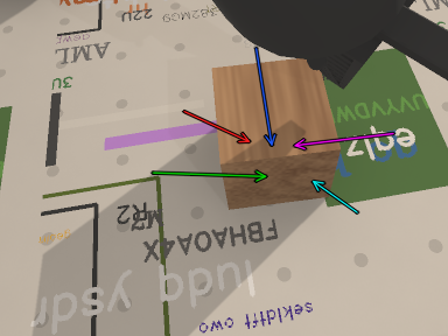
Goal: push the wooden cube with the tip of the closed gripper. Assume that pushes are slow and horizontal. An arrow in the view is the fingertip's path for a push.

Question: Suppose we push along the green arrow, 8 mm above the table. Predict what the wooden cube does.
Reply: It slides, and turns counterclockwise by about 30° (seen from above).

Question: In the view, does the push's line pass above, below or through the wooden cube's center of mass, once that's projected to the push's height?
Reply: Below it

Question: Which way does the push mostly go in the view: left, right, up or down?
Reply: right

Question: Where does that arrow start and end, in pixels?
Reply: From (152, 172) to (265, 176)
